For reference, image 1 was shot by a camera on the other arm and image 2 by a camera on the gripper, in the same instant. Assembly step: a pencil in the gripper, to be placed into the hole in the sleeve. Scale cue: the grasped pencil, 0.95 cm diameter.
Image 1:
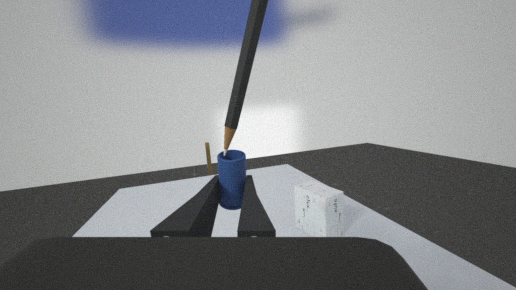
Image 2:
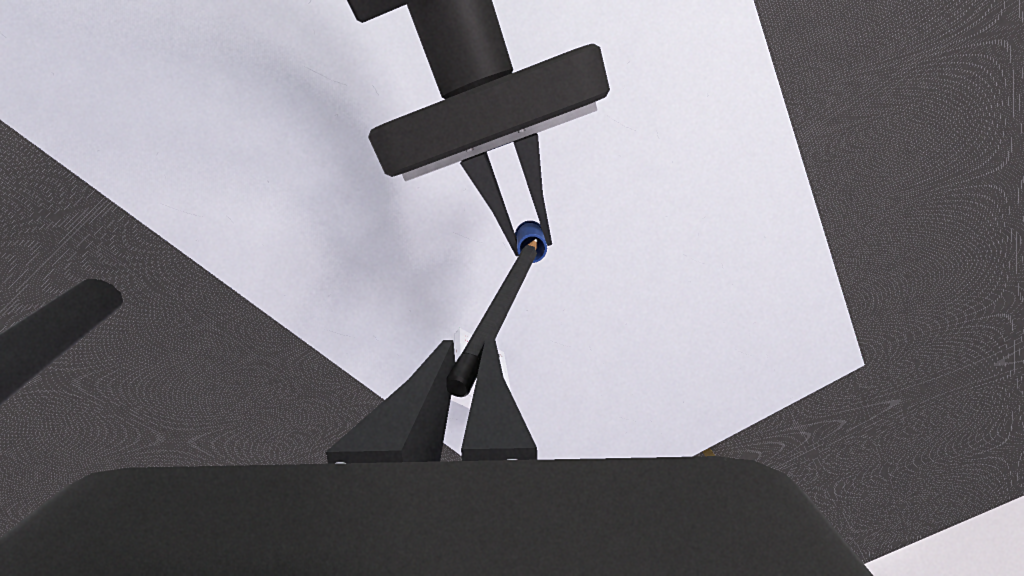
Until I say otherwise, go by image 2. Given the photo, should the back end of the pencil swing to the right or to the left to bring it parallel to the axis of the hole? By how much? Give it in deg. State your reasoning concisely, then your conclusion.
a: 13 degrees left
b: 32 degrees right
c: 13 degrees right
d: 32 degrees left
Leading end at (535, 239)
50 mm back along its center line: (519, 271)
If it were straight, that would be at (540, 261)
The difference has a component of 21.3 px to the left
At about 1.83 px/mm, that's 21.3 / 1.83 = 11.6 mm
Its back end leans asin(11.6 / 50) = 13° that way, so its leading end points to the right
Answer: c
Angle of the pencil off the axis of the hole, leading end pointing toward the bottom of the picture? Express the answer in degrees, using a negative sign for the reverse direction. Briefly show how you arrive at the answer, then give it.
Leading end at (535, 239)
50 mm back along its center line: (519, 271)
If it were straight, that would be at (540, 261)
The difference has a component of 10.1 px toward the bottom of the picture
At about 1.75 px/mm, that's 10.1 / 1.75 = 5.8 mm
Its back end leans asin(5.8 / 50) = 7° that way, so its leading end points toward the top of the picture
Answer: -7
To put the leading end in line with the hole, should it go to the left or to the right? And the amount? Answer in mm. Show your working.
Leading end at (535, 239), hole at (532, 248)
Gap along the axis ≈ 1.9 mm
Pushed straight in, it lands at (535, 239)
Its miss has a component of 3.2 px to the right
Scale that way ≈ 1.51 px/mm
Offset = 3.2 / 1.51 = 2.1 mm
Answer: 2.1 mm left
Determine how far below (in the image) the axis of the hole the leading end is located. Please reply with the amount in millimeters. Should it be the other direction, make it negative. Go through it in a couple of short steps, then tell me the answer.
Leading end at (535, 239), hole at (532, 248)
Gap along the axis ≈ 1.9 mm
Pushed straight in, it lands at (535, 239)
Its miss has a component of 9.5 px toward the top of the picture
Scale that way ≈ 1.47 px/mm
Offset = 9.5 / 1.47 = 6.5 mm
Answer: -6.5
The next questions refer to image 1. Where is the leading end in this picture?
(224, 155)
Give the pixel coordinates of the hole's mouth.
(231, 154)
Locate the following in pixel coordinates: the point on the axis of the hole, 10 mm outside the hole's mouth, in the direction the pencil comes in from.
(230, 141)
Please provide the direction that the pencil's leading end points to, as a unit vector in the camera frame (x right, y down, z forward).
[-0.26, 0.91, 0.33]
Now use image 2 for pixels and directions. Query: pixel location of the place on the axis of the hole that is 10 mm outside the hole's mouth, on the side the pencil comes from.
(533, 252)
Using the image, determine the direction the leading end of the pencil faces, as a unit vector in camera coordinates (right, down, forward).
[0.23, -0.44, 0.87]
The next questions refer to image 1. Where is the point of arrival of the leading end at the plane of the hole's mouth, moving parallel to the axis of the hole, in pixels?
(224, 158)
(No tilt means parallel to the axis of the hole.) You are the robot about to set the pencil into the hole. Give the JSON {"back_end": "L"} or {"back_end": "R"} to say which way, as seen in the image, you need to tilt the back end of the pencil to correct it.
{"back_end": "L"}
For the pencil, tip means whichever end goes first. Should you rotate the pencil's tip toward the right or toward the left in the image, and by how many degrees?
Toward the right, 15°
